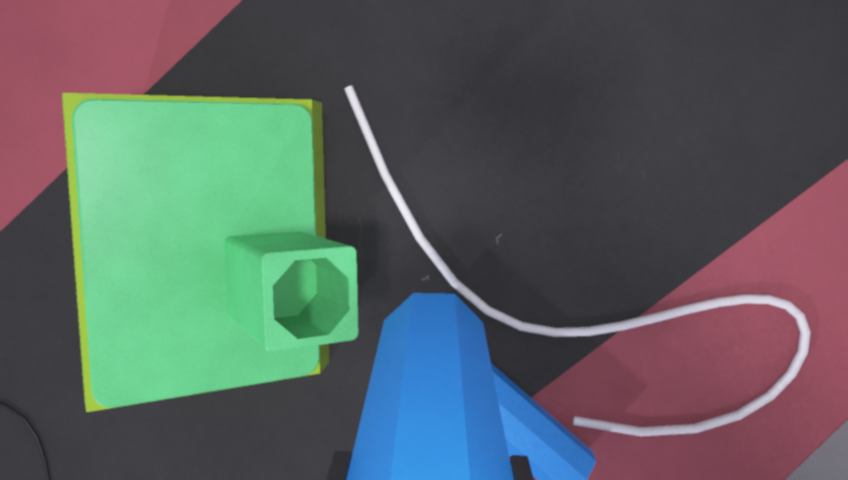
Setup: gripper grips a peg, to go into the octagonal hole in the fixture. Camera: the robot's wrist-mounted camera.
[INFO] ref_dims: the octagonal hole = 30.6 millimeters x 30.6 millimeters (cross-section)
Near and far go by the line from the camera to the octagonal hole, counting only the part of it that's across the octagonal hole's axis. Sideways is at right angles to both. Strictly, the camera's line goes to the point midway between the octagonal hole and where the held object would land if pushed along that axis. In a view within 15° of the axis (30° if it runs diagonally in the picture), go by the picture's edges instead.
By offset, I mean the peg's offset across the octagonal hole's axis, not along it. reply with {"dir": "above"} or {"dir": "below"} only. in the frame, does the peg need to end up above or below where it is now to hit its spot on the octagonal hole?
{"dir": "below"}
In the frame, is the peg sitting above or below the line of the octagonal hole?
Above
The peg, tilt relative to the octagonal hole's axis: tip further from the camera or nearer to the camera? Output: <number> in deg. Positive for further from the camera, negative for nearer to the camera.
23
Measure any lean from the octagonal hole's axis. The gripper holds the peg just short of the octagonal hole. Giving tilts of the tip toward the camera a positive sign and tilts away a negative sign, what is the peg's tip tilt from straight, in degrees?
-23°
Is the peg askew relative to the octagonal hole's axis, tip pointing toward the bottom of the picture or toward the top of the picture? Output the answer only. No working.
up
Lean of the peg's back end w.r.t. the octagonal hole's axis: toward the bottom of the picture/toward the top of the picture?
down
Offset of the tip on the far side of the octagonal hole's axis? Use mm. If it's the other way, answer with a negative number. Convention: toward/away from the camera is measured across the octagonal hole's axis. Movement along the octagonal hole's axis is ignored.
0
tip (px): (433, 340)
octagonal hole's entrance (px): (312, 298)
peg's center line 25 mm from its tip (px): (432, 377)
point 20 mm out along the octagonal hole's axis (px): (330, 308)
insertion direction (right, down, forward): [-0.47, -0.10, 0.87]
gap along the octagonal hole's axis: 91 mm
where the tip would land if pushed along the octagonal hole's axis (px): (319, 286)
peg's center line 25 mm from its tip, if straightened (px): (483, 364)
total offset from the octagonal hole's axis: 5 mm
